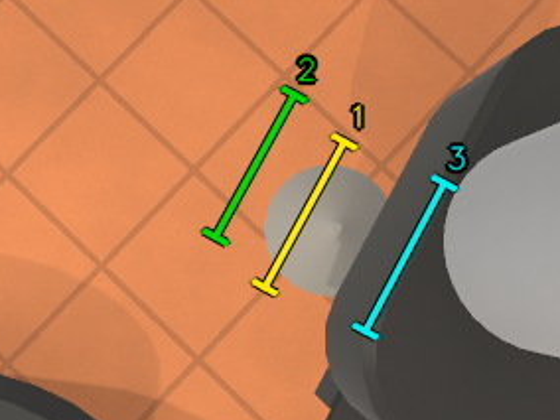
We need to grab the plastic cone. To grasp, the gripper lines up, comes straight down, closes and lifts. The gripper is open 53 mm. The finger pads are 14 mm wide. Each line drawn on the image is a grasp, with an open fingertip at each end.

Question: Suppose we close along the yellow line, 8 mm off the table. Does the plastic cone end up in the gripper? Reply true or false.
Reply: false
